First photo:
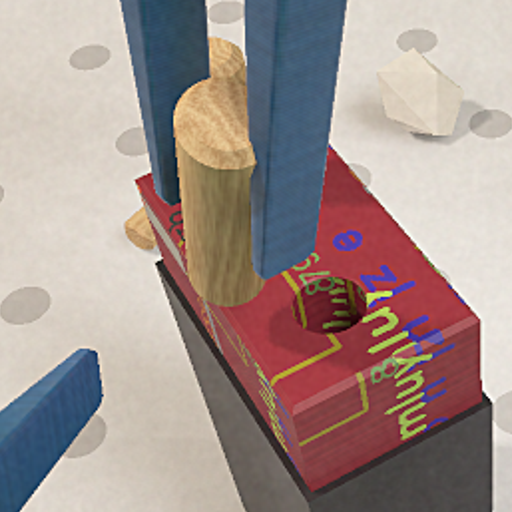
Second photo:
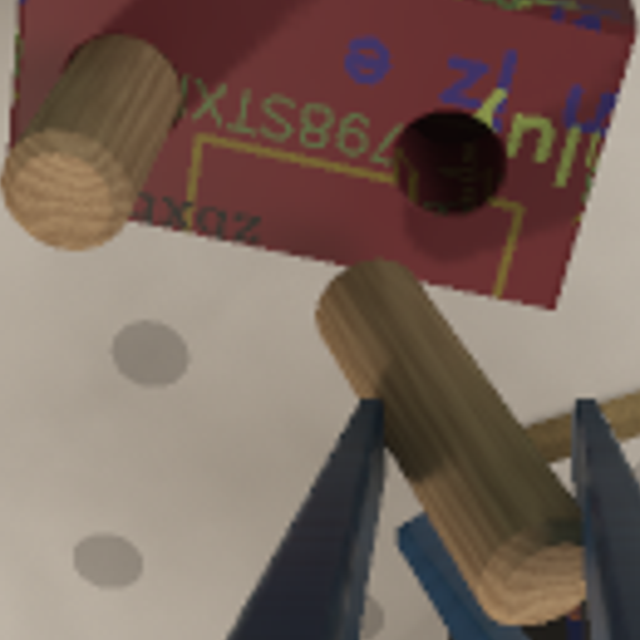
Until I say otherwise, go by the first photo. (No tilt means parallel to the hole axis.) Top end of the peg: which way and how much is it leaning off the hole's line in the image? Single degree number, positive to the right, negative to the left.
7°
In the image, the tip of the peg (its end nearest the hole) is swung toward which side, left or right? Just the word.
left
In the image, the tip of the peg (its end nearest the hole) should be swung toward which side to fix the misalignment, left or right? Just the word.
right
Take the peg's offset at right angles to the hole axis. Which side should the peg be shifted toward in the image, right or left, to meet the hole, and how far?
Right, 15.1 mm
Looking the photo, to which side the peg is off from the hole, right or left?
Left
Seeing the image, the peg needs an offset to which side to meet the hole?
The right
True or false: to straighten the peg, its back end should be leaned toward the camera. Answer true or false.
false
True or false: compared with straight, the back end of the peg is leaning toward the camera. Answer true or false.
true
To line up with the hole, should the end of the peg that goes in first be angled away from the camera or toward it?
toward
